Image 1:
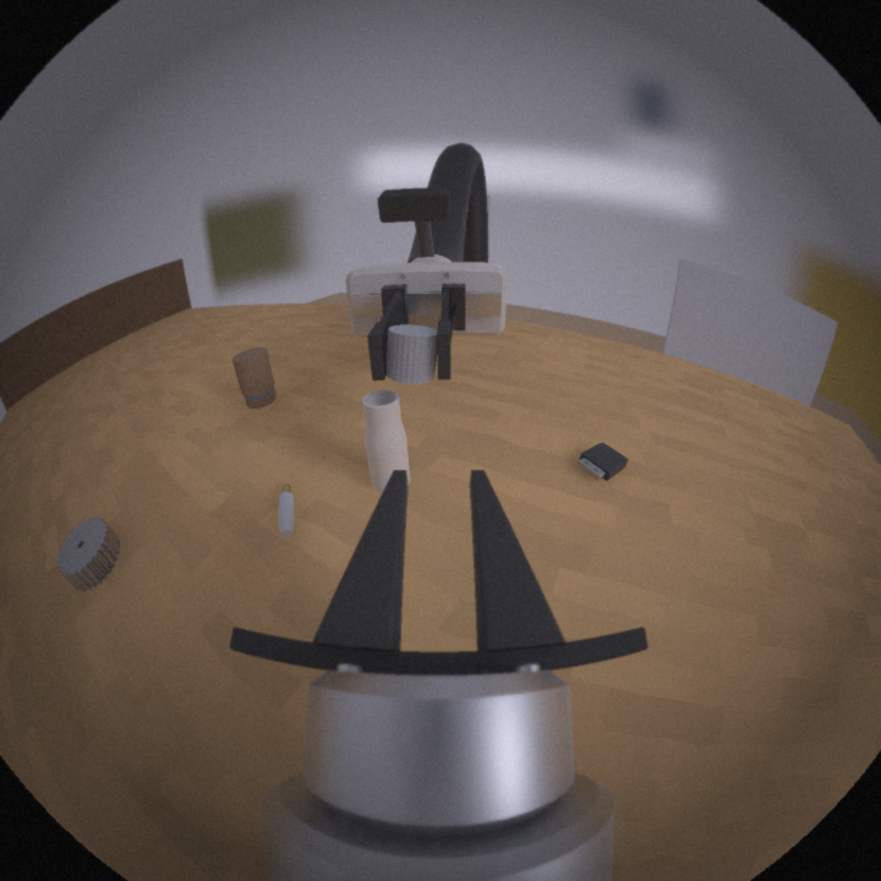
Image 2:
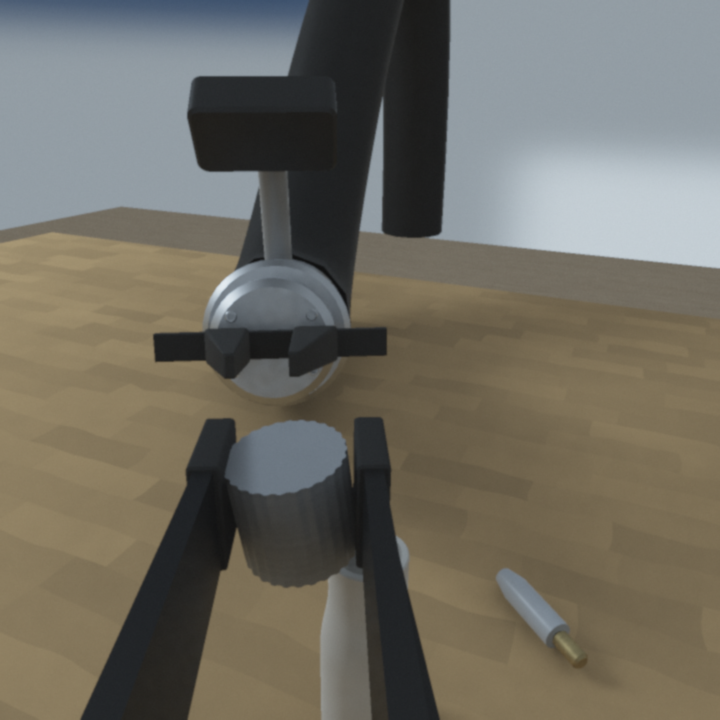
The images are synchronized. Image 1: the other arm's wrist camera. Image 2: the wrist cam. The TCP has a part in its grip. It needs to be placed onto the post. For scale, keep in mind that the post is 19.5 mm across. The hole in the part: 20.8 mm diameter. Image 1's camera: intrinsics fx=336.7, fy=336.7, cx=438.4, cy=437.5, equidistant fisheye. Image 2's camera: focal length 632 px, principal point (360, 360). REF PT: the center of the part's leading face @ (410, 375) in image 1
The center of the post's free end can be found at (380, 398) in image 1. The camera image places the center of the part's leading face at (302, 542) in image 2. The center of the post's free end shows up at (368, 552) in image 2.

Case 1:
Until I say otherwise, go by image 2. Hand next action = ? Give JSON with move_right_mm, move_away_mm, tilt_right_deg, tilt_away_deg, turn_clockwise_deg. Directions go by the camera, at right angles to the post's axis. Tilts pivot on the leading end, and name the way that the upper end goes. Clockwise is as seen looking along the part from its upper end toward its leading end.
{"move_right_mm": 15.3, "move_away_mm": 7.9, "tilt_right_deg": 7, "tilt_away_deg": 4, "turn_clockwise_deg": 0}
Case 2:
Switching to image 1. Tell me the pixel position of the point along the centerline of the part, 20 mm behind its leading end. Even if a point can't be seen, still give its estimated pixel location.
(413, 337)
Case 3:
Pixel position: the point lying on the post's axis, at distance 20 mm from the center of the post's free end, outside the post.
(376, 362)
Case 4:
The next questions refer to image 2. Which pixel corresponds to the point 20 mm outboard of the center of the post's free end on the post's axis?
(370, 481)
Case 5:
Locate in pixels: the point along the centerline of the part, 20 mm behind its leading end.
(288, 470)
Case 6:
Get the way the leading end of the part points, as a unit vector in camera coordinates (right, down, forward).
[0.11, 0.88, 0.46]
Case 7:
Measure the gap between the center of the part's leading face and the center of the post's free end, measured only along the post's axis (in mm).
9.4 mm
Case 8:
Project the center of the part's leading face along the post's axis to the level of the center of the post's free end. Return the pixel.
(303, 576)
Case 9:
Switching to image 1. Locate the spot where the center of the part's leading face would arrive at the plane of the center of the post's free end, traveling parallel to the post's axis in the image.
(411, 391)
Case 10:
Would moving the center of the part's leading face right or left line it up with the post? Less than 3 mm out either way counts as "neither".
left
